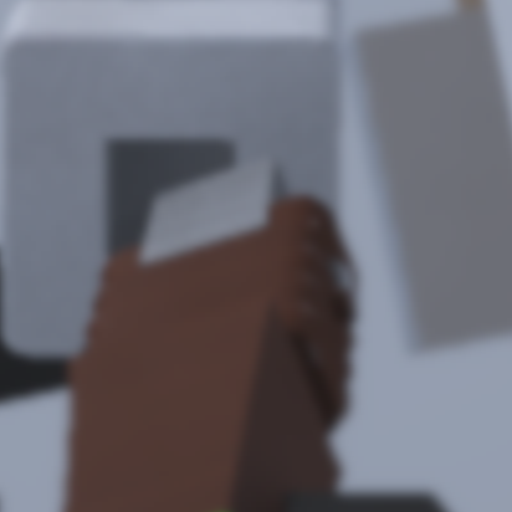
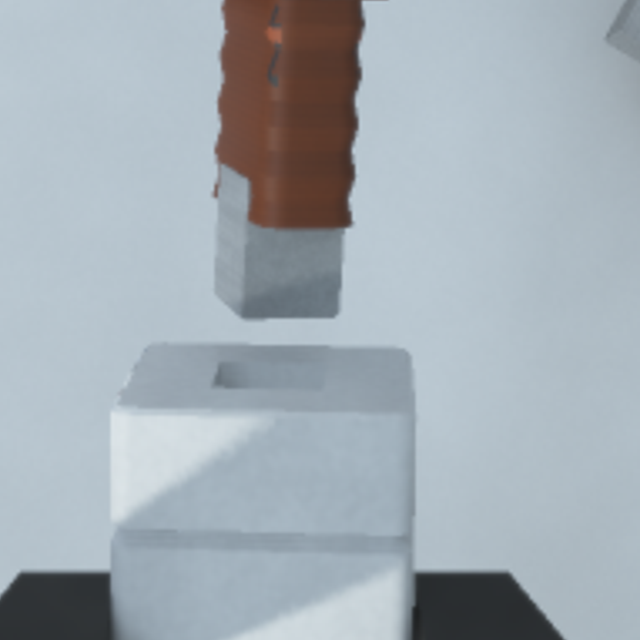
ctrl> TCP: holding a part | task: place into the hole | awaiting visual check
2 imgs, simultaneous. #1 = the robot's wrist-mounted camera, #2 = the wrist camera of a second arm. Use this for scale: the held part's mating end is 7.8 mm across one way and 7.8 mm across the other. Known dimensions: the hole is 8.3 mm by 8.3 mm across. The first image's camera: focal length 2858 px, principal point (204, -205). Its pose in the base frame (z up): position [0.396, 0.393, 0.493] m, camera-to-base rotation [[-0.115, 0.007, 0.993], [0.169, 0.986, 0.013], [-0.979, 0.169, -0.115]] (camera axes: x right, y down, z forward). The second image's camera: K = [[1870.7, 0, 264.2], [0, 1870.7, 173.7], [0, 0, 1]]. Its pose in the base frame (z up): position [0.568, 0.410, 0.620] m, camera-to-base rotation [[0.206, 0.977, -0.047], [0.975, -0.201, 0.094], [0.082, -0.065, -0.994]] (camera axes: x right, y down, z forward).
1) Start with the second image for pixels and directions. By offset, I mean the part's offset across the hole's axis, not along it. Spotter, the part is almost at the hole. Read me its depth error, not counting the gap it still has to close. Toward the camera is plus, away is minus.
-4.5 mm

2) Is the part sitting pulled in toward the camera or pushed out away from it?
Pushed out away from the camera, 4.5 mm.
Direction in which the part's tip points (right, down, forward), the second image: [-0.05, 0.98, 0.17]
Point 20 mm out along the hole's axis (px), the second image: (272, 111)
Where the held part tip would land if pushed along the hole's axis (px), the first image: (240, 202)
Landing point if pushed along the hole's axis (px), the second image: (274, 361)
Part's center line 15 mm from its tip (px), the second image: (285, 115)

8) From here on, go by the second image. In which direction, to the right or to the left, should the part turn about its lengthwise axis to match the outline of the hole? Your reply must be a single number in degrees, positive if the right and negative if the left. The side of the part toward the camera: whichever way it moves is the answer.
-21
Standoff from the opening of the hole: 4.4 mm
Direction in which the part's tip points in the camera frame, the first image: [0.08, -0.26, 0.96]
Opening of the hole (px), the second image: (270, 375)

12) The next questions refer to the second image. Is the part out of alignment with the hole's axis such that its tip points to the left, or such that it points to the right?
Left
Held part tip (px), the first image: (238, 228)

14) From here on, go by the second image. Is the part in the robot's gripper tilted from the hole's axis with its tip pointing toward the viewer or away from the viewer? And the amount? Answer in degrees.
2° away

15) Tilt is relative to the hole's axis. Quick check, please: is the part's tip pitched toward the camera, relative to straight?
No
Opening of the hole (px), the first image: (169, 200)
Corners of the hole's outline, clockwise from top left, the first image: (104, 137), (235, 139), (234, 263), (104, 260)
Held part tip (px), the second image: (275, 306)
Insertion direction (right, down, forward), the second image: [-0.01, 0.99, 0.13]
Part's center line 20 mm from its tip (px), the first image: (213, 376)
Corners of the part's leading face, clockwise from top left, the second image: (213, 295), (306, 294), (339, 318), (241, 320)
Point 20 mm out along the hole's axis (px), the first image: (148, 326)

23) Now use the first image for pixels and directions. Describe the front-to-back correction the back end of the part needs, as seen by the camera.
Leaning toward the camera
